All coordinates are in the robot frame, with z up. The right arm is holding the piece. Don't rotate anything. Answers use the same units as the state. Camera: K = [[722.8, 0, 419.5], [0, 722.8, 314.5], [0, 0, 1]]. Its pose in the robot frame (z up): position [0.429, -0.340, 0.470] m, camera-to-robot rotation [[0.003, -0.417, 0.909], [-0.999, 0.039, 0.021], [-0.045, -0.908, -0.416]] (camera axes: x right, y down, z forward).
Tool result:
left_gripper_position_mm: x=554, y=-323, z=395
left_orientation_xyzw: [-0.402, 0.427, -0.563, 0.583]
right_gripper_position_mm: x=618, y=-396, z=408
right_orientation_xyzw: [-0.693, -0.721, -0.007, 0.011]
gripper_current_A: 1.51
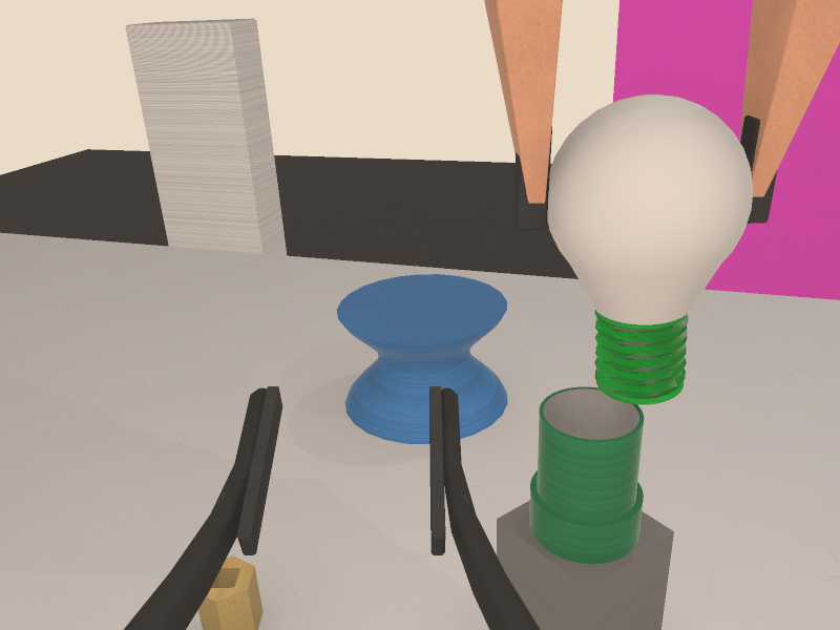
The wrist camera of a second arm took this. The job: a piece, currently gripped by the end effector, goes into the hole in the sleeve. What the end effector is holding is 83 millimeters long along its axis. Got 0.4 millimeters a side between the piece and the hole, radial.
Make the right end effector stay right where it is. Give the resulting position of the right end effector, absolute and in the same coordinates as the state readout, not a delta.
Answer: x=618, y=-396, z=408
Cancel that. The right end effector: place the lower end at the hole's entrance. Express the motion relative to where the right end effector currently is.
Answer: x=-11, y=17, z=-3
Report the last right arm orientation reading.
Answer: [-0.693, -0.721, -0.007, 0.011]
